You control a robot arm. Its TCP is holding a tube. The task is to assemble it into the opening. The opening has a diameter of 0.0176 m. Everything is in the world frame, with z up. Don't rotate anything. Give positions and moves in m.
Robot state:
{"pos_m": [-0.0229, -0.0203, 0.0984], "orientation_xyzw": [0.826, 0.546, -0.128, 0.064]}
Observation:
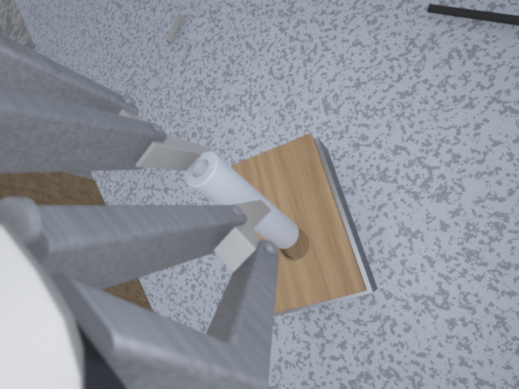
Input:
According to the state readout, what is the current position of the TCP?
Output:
[-0.0229, -0.0203, 0.0984]
